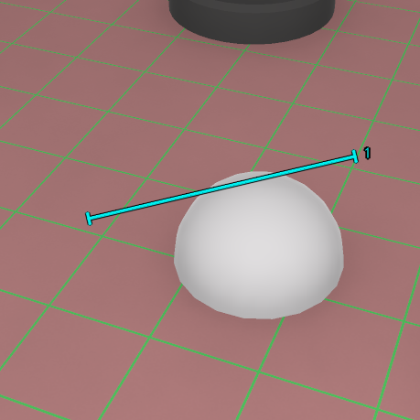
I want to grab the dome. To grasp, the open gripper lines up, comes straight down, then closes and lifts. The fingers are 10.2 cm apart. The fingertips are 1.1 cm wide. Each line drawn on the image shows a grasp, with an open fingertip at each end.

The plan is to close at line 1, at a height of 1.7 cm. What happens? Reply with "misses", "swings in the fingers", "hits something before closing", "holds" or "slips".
slips
